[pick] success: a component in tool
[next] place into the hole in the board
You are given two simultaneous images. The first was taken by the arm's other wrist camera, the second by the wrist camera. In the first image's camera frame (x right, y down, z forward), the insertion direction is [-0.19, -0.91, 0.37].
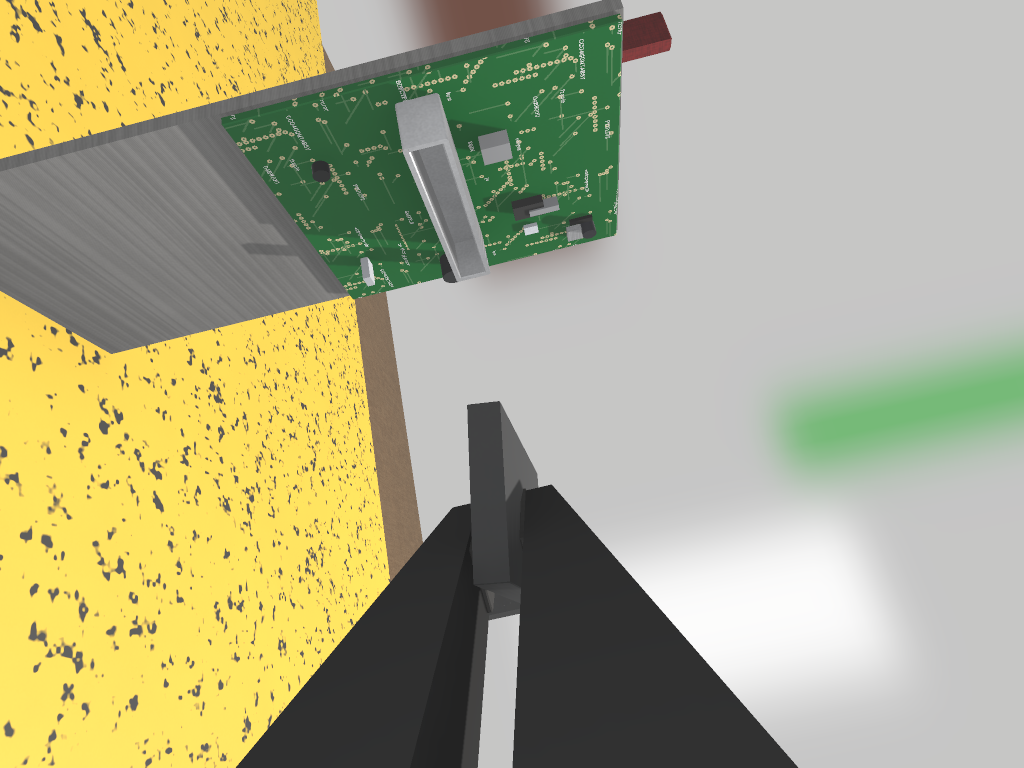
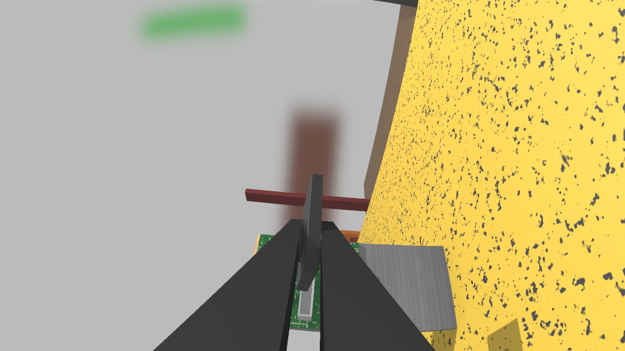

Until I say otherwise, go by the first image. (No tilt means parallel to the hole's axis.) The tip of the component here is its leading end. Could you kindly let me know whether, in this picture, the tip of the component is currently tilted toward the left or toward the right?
The tip is tilted toward the right.
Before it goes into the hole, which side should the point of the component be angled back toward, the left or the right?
It should be angled back toward the left.
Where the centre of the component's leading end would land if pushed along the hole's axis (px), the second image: (303, 286)
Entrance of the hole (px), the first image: (453, 221)
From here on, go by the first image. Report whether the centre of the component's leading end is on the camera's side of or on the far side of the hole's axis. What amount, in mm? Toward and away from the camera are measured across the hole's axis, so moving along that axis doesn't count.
Camera's side, 6.1 mm
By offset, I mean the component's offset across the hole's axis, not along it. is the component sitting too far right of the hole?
yes
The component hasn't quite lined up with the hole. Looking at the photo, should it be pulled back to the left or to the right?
It should be pulled back to the left.
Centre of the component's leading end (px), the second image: (305, 246)
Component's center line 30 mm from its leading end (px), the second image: (313, 220)
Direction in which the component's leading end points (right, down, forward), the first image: [-0.06, -0.93, 0.37]
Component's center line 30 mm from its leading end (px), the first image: (515, 572)
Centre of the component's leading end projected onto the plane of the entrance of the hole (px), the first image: (459, 207)
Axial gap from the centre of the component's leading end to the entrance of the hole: 71.1 mm
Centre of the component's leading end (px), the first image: (508, 444)
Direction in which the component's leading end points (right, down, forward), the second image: [-0.17, 0.67, 0.72]
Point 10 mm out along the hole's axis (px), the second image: (308, 276)
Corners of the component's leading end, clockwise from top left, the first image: (467, 404), (500, 400), (537, 472), (513, 475)
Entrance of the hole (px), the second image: (308, 280)
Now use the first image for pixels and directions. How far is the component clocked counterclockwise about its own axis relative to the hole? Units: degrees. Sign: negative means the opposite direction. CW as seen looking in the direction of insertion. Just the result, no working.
1
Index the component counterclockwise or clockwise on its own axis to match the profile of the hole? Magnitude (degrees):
Clockwise, 1°
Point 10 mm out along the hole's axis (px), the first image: (458, 250)
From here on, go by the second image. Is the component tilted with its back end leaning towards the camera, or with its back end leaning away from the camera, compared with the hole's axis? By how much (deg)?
Towards, 1°
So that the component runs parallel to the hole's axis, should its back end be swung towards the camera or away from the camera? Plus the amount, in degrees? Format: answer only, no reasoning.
Away, 1°
